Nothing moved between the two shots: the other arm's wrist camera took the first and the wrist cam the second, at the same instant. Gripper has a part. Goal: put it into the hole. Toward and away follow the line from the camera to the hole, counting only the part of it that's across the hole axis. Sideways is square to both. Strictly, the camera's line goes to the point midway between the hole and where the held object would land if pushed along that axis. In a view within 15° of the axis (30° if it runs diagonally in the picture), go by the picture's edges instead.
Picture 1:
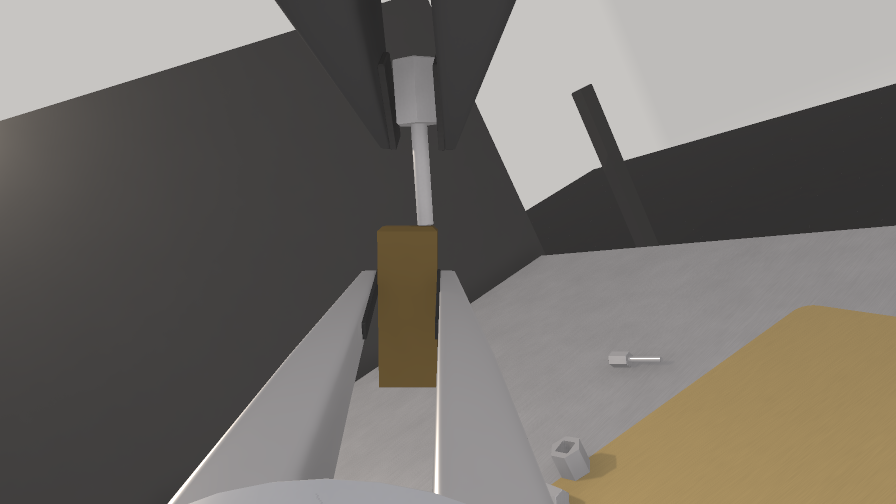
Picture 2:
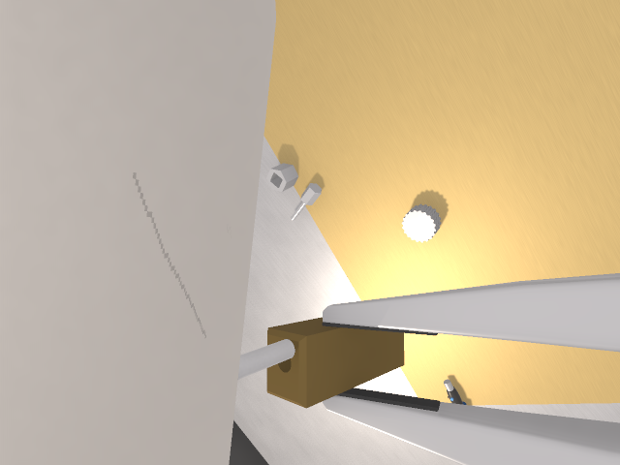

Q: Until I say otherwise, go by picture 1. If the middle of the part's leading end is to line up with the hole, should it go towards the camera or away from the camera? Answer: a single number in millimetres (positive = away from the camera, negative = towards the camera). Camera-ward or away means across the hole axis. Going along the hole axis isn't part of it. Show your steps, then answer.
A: Picture 1: tip at (425, 225), hole at (413, 225)
Picture 2: tip at (288, 348), hole at (284, 362)
Let g be the gap along the axis, d the offset away from picture 1's camera, and s the offset to the right in picture 1
s ≈ 4.4 mm
In picture 1 it looks 0.3 mm out along the axis: 1.0 g + 0.03 d = 0.3
In picture 2 it looks -2.1 mm out along the axis: 0.76 g + 0.61 d - 0.2 s = -2.1
Solving: g = 0.4 mm, d = -2.5 mm
Answer: +2.5

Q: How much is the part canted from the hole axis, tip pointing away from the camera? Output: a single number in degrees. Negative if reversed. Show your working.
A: Tip at (425, 225)
50 mm back along its center line: (415, 76)
If it were straight, that would be at (424, 78)
The difference has a component of 2.3 px towards the camera
At about 0.76 px/mm, that's 2.3 / 0.76 = 3.0 mm
Its rear end leans asin(3.0 / 50) = 3° that way, so its tip points away from the camera
Answer: +3

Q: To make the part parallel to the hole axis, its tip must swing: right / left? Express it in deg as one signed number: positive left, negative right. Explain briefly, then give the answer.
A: Tip at (425, 225)
50 mm back along its center line: (415, 76)
If it were straight, that would be at (424, 78)
The difference has a component of 9.3 px left
At about 2.96 px/mm, that's 9.3 / 2.96 = 3.1 mm
Its rear end leans asin(3.1 / 50) = 4° that way, so its tip points right
Answer: +4
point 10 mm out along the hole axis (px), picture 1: (412, 197)
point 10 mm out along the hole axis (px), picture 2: (257, 370)
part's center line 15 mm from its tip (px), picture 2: (249, 363)
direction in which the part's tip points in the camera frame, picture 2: [0.63, -0.02, 0.78]
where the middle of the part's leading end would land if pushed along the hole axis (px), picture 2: (289, 348)
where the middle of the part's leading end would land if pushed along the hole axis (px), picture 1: (425, 226)
